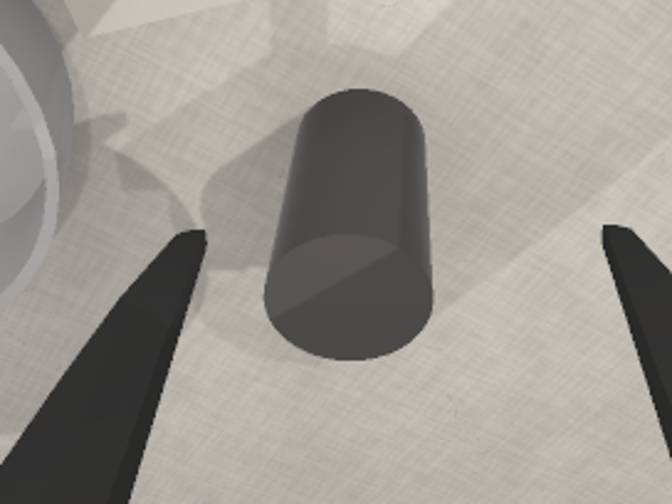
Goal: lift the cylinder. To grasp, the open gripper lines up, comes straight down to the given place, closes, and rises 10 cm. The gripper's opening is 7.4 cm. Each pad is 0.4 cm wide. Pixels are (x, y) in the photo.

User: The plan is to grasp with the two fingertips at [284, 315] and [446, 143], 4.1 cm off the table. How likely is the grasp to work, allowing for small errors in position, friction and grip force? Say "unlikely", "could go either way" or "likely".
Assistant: likely
